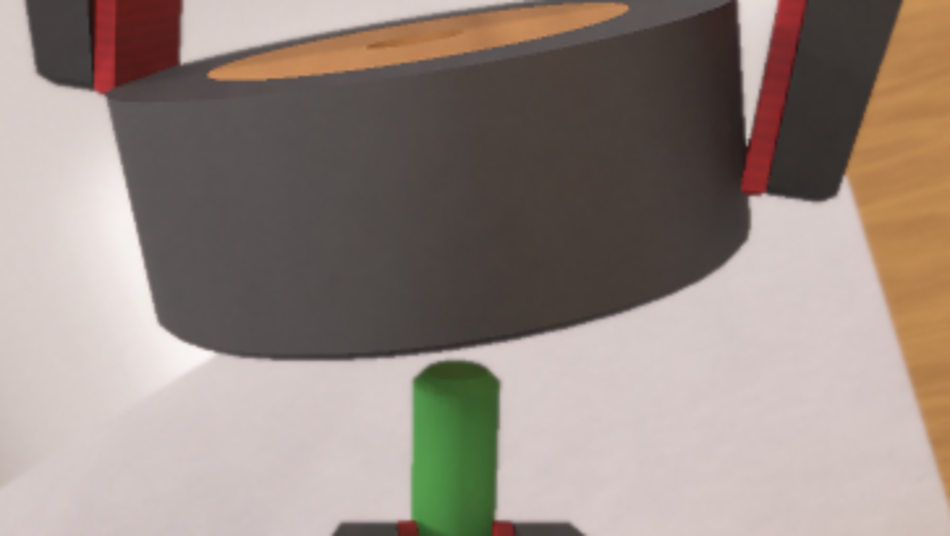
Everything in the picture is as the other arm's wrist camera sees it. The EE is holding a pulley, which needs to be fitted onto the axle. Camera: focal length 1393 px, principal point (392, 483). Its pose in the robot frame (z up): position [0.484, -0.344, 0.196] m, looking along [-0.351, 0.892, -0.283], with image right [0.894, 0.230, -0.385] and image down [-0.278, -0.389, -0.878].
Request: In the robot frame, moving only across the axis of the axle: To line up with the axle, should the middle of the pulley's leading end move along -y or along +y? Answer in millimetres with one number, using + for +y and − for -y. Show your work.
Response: Move right ≈ 0.9 mm, along [0.90, 0.19, -0.39]
Move to the far side ≈ -0.8 mm, along [-0.17, 0.98, 0.07]
y: 0.9 × 0.19 + -0.8 × 0.98 = -0.6 mm
Answer: -0.6

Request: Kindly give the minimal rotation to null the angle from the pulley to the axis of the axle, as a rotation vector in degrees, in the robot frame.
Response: [-1, 9, 0]

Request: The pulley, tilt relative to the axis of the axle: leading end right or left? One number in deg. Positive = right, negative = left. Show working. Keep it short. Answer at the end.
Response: Leading end at (448, 266)
20 mm back along its center line: (416, 40)
If it were straight, that would be at (452, 37)
The difference has a component of 35.8 px left
At about 11.65 px/mm, that's 35.8 / 11.65 = 3.1 mm
Its rear end leans asin(3.1 / 20) = 9° that way, so its leading end points right
Answer: +9

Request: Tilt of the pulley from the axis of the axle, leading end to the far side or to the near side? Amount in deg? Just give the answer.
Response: Near side, 1 deg

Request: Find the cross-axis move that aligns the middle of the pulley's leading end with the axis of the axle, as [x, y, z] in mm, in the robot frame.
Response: [1.0, -0.7, -0.4]

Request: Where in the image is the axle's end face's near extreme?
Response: (456, 380)

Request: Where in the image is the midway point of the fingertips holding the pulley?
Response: (433, 130)

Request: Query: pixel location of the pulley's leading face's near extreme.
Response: (444, 355)

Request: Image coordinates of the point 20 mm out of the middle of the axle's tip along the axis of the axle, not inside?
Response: (460, 153)

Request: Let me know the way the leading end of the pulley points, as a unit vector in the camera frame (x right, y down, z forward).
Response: [0.15, 0.91, 0.38]

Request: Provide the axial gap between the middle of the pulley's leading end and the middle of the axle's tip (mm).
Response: 9.7 mm

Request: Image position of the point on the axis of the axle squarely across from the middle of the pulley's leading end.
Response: (458, 268)

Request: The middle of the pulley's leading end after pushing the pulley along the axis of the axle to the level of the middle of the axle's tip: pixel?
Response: (446, 366)
